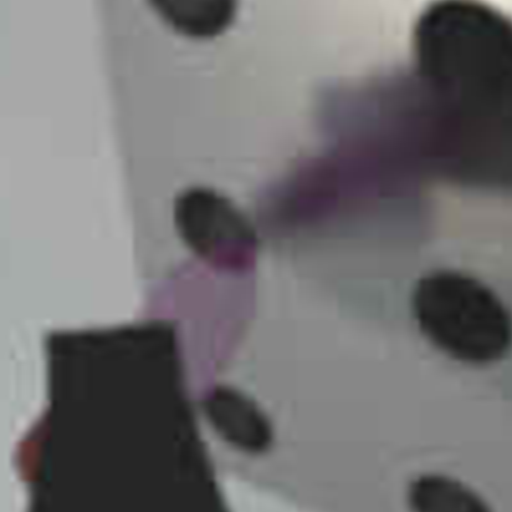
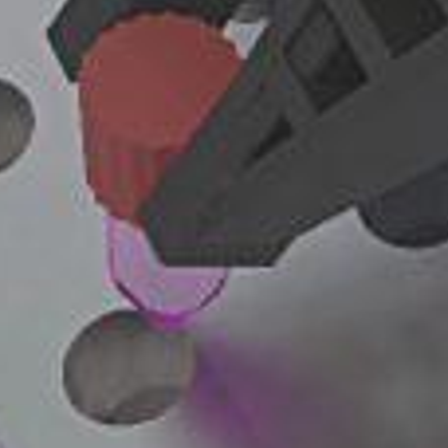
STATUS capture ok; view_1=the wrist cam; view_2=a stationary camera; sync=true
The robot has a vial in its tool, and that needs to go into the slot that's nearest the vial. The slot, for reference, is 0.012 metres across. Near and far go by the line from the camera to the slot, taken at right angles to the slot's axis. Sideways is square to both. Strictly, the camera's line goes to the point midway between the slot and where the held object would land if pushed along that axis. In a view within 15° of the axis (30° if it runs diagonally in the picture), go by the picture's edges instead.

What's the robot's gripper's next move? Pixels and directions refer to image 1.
Swing the vial's rear end 8 degrees toward the top of the picture and 5 degrees further from the camera, pivoting on its tip. Move the vial 3.8 mm toward the top of the picture and 4.1 mm further from the camera. Then push it straight in.
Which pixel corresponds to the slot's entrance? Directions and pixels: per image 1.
x=215, y=230
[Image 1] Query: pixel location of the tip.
x=245, y=248
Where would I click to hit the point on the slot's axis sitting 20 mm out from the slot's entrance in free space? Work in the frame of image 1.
x=104, y=333
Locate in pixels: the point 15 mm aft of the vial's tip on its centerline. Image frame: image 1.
x=183, y=336
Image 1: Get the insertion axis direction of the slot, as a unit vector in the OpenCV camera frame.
[0.59, -0.53, 0.60]
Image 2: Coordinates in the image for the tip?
x=173, y=318
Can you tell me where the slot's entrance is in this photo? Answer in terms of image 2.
x=128, y=366
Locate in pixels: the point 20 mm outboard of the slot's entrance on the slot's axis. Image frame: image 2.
x=84, y=260
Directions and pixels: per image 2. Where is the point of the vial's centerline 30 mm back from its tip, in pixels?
x=164, y=128
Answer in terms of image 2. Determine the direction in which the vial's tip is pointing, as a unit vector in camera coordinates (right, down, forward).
[-0.13, 0.60, 0.79]
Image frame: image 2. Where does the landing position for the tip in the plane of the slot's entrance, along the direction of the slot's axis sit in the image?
x=176, y=327
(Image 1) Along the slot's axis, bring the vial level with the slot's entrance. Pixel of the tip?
x=255, y=239
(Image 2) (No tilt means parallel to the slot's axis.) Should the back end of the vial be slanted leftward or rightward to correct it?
It should be slanted leftward.
